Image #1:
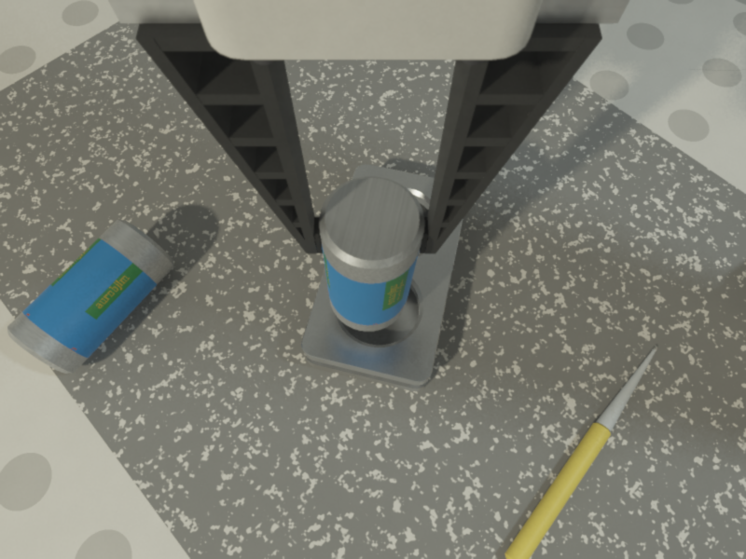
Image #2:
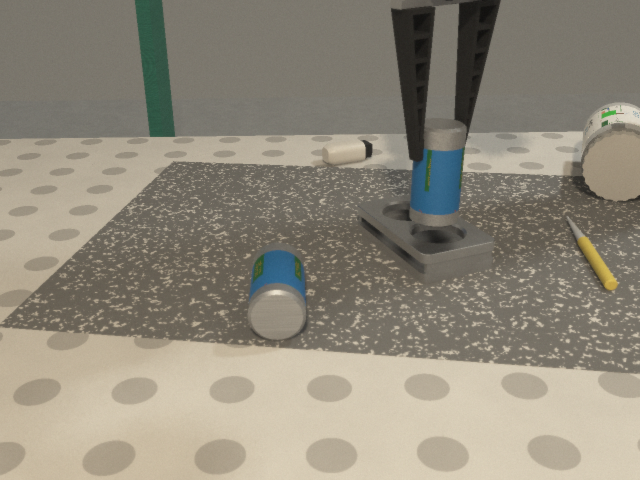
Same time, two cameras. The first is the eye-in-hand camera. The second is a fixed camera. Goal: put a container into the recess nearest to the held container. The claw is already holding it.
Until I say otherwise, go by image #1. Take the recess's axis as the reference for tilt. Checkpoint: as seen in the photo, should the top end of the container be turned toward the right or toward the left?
left
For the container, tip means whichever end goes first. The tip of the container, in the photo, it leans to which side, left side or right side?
left
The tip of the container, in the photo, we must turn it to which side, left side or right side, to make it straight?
right
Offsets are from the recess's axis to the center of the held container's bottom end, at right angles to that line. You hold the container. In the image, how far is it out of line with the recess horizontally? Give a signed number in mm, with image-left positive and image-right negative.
+5.1 mm
